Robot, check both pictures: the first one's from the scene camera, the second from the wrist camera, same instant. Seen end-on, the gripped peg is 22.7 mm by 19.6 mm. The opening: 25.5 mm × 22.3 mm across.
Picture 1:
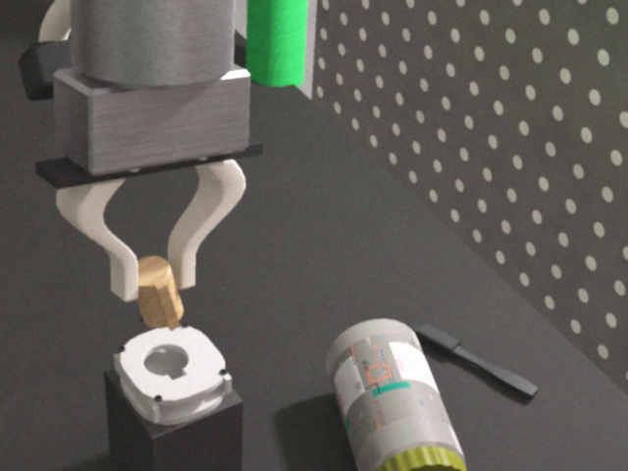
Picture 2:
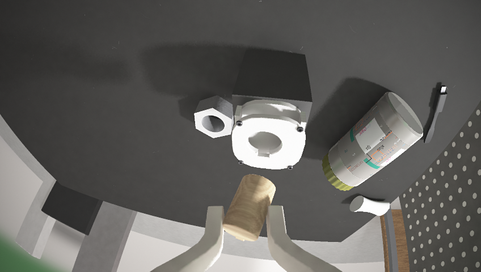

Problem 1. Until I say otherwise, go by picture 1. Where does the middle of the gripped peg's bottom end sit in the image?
(163, 313)
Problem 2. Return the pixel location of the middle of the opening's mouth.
(165, 359)
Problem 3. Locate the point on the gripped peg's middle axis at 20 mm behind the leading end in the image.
(154, 285)
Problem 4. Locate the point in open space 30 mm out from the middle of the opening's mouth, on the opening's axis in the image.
(164, 314)
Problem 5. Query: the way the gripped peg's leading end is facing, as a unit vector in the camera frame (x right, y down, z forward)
[0.13, 0.70, 0.70]
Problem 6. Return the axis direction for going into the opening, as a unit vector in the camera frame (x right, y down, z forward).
[-0.05, 0.78, 0.62]
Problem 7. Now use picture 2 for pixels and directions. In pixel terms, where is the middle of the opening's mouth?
(264, 144)
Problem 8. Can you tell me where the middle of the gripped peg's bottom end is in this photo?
(259, 184)
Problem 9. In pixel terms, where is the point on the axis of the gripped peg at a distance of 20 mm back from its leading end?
(246, 215)
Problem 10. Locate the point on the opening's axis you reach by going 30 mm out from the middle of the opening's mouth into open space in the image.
(259, 184)
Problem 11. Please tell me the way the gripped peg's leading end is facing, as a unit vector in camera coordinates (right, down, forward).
[0.37, -0.70, 0.62]
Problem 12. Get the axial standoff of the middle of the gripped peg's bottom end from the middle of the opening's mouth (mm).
30.1
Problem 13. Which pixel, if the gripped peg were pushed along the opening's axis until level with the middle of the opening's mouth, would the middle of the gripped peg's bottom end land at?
(263, 143)
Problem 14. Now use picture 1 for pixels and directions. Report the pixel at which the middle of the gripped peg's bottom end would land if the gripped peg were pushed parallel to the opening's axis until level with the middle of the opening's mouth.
(164, 358)
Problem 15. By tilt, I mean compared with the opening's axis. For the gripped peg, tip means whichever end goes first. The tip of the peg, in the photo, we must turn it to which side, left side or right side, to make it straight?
left
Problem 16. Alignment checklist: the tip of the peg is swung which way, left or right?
right
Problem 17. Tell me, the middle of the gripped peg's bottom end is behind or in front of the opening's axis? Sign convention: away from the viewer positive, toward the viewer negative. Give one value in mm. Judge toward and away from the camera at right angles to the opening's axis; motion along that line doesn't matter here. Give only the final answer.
0.4
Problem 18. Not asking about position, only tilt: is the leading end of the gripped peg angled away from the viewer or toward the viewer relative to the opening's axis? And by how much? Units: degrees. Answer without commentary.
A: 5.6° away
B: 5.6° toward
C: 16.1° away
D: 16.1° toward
A
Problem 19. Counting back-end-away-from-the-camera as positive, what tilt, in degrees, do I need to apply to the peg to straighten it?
5.6 degrees
